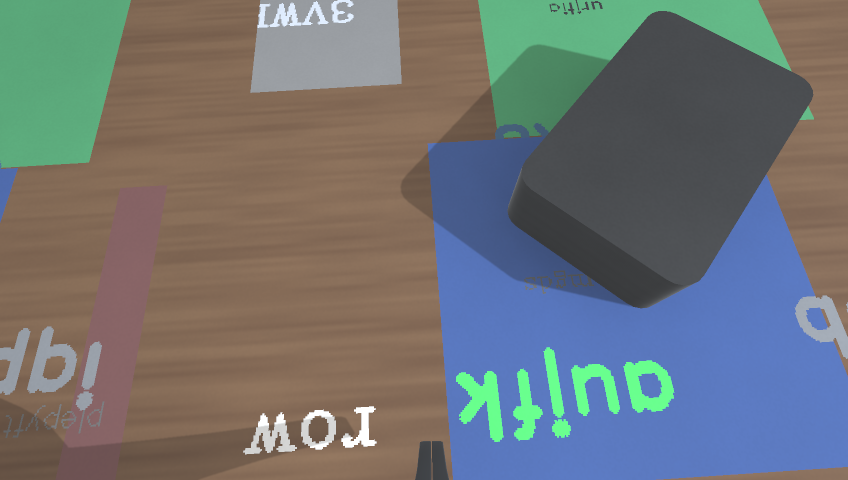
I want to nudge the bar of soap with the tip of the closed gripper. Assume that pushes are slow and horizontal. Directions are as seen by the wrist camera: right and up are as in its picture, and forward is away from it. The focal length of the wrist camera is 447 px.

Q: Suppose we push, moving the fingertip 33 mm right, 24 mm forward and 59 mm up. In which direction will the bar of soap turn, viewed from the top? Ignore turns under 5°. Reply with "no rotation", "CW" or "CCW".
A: CW
